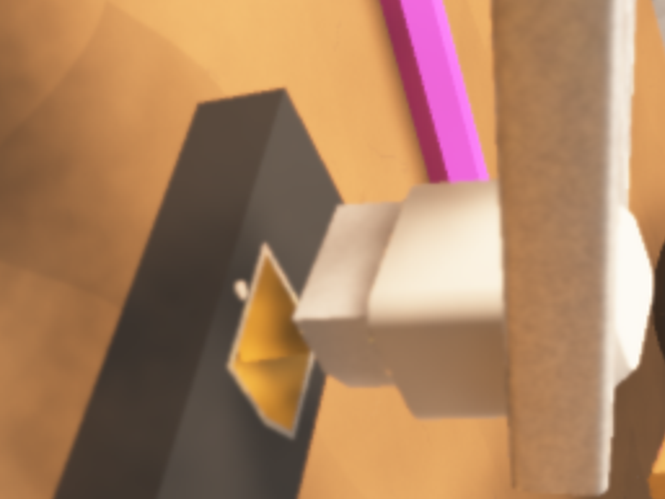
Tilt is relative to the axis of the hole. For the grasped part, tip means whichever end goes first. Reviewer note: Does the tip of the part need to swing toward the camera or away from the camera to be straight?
The tip needs to swing 4° toward the camera.
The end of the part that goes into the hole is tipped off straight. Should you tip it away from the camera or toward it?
toward
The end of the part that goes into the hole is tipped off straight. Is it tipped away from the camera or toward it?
away
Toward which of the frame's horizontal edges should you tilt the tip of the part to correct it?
Toward the bottom edge
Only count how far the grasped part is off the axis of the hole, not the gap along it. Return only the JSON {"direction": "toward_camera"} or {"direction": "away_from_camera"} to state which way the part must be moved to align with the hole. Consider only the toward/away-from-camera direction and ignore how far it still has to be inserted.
{"direction": "away_from_camera"}
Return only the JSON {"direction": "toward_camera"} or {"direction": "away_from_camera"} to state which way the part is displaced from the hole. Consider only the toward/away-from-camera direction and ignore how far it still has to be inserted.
{"direction": "toward_camera"}
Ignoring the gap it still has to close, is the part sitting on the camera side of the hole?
Yes
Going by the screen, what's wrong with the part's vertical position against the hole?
It's high
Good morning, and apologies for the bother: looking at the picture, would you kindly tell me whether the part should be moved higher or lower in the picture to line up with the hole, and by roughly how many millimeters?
Lower, by 4.2 mm
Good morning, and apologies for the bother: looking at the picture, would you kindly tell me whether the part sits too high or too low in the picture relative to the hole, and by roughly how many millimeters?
Too high, by 4.2 mm
